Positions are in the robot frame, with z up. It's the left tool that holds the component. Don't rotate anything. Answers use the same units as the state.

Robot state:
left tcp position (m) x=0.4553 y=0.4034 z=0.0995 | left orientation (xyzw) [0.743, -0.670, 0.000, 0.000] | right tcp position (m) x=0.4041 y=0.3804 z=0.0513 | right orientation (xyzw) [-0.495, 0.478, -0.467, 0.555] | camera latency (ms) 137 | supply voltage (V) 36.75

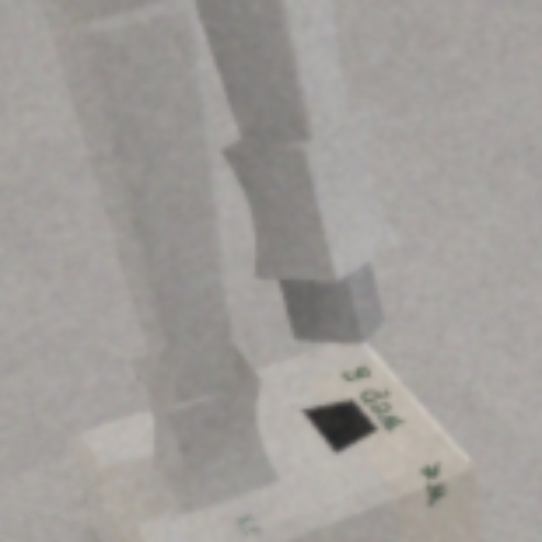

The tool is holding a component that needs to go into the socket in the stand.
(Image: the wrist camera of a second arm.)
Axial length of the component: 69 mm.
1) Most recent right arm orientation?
[-0.495, 0.478, -0.467, 0.555]
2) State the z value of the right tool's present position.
0.0513 m
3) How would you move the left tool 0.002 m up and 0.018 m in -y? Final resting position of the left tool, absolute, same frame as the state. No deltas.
x=0.4553 y=0.3854 z=0.1015
